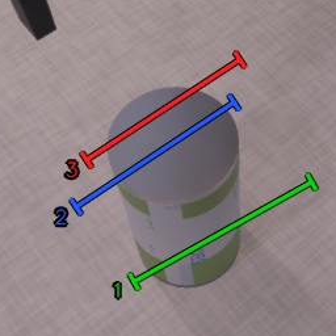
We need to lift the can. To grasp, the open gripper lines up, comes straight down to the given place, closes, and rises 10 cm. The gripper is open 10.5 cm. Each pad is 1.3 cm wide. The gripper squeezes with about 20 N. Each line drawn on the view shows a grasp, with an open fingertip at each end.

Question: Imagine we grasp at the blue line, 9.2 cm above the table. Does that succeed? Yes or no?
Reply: Yes
